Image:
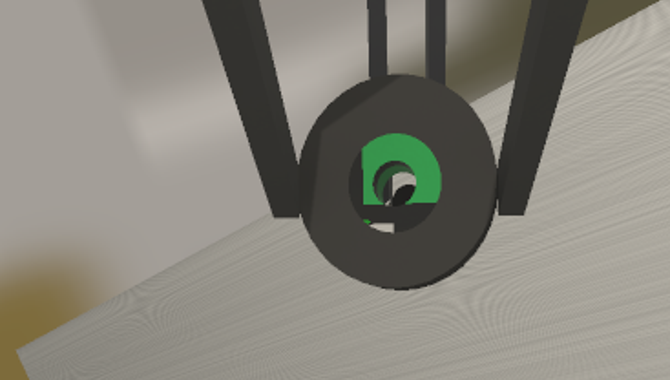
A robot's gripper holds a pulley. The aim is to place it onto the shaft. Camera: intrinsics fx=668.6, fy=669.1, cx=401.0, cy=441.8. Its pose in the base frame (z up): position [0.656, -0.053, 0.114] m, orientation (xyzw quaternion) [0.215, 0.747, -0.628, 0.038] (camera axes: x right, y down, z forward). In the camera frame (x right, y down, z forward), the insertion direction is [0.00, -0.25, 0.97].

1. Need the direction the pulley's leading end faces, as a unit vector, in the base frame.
[-0.41, -0.90, -0.10]
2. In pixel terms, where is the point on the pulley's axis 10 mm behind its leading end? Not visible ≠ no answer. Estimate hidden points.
x=394, y=183
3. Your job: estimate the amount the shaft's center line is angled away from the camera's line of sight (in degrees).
5
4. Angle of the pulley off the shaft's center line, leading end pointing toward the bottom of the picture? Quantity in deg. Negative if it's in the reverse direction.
5
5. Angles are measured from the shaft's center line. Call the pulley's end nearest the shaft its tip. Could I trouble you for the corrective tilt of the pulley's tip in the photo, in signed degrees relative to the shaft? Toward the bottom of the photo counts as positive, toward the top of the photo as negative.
-5°
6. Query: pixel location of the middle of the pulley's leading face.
x=402, y=194
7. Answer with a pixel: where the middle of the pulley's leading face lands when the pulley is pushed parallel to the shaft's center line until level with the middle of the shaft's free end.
x=402, y=195
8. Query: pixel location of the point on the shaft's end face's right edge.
x=425, y=202
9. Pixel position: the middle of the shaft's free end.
x=408, y=202
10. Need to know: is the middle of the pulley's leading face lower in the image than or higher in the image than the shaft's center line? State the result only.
higher
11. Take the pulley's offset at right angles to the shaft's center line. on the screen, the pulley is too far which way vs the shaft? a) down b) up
b
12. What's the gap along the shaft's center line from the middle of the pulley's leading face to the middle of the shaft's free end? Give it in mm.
Can't tell exactly from nearly end-on: probably 0 to 11 mm. A look from the side would settle it.
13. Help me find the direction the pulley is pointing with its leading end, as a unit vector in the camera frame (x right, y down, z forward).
[0.16, -0.16, 0.97]
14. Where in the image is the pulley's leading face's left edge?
x=311, y=197
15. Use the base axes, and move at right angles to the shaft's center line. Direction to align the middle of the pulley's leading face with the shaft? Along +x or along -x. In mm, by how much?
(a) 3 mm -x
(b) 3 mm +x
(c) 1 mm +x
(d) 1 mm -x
d
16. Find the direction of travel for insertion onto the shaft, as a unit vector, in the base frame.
[-0.30, -0.95, 0.03]
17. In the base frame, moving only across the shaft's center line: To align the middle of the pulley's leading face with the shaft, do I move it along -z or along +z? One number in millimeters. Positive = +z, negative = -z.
-2
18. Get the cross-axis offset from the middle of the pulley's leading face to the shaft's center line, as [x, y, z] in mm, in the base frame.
[-0.8, 0.2, -1.6]
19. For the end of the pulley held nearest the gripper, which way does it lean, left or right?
left
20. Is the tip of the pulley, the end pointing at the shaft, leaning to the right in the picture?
Yes
